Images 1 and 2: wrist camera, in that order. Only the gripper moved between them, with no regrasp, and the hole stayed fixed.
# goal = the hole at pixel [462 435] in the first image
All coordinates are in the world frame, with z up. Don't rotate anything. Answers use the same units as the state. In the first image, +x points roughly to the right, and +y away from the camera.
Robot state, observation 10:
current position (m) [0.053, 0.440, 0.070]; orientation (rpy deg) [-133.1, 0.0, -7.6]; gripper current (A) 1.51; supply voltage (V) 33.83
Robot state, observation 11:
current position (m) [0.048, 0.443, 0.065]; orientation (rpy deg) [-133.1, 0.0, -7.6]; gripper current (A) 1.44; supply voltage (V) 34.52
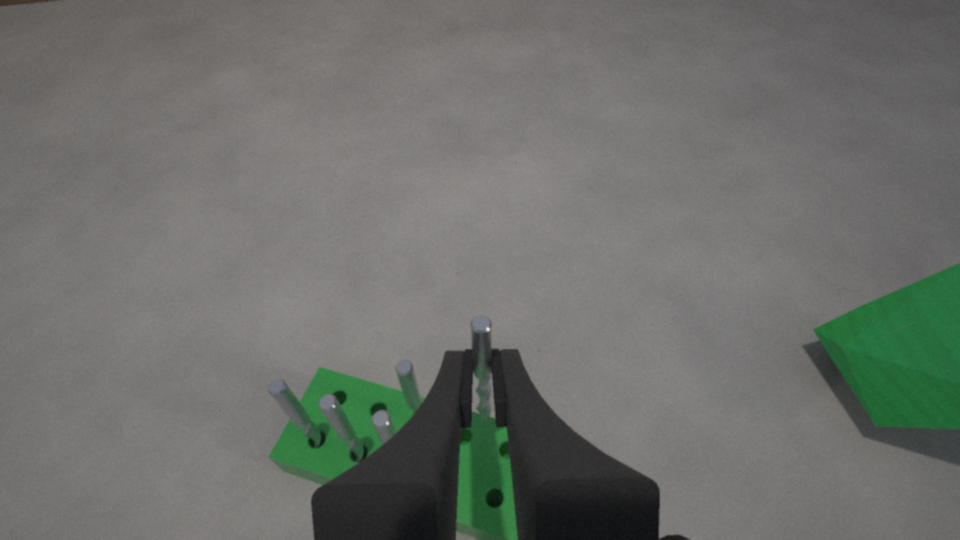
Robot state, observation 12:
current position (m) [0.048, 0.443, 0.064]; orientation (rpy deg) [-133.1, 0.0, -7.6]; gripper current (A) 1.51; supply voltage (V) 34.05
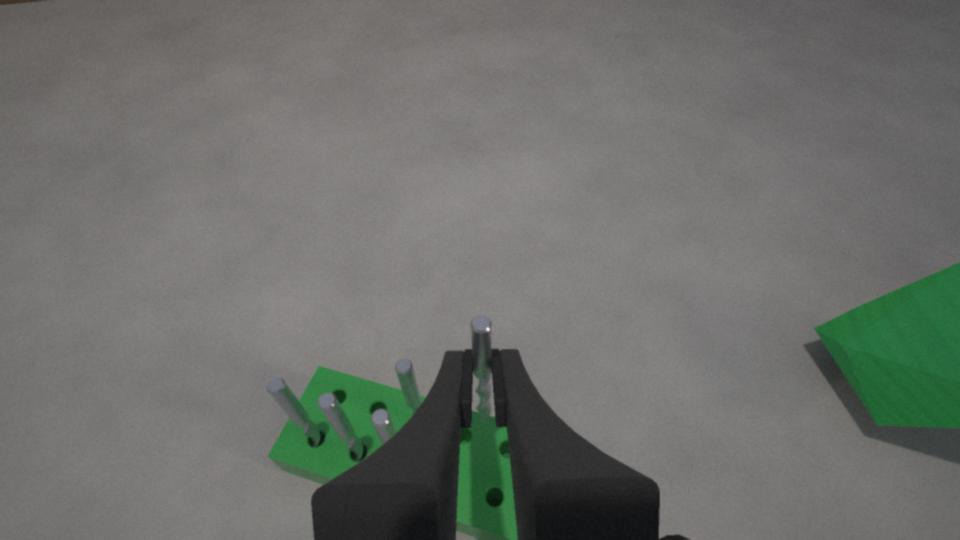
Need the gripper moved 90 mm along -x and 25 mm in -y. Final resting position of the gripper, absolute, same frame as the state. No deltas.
[-0.042, 0.418, 0.064]
